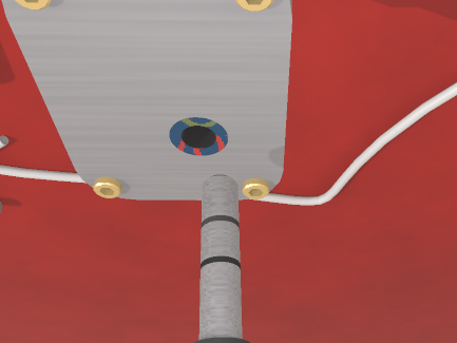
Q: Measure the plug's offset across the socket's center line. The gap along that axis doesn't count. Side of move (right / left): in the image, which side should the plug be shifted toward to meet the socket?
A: Left
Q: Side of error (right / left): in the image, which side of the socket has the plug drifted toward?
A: Right
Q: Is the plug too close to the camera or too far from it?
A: Too far
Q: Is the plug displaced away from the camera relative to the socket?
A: Yes
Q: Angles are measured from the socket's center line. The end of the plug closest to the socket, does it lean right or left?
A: It leans left.
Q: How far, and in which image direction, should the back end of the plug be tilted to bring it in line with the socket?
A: 3° to the left
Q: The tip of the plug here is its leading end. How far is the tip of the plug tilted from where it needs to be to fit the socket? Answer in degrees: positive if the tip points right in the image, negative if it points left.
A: -3°
